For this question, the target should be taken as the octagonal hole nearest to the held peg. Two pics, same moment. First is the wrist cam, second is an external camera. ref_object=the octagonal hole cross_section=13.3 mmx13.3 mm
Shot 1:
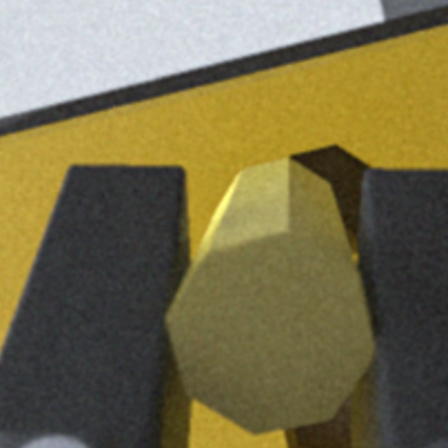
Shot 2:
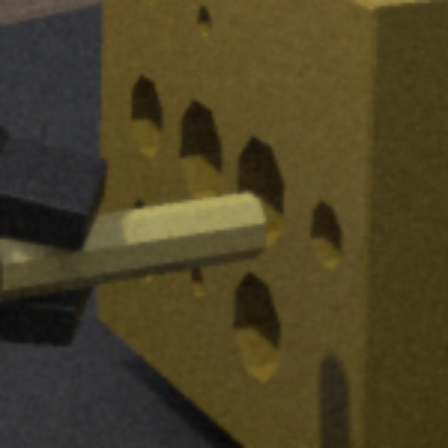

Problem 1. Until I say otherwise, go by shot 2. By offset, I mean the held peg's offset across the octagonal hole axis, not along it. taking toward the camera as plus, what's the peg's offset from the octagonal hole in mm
+3.5 mm
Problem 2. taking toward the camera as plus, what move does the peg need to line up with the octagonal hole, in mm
-3.5 mm
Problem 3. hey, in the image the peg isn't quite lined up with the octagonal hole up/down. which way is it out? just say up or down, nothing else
up
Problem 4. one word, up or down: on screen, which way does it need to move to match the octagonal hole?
down
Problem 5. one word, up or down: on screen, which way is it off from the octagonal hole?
up
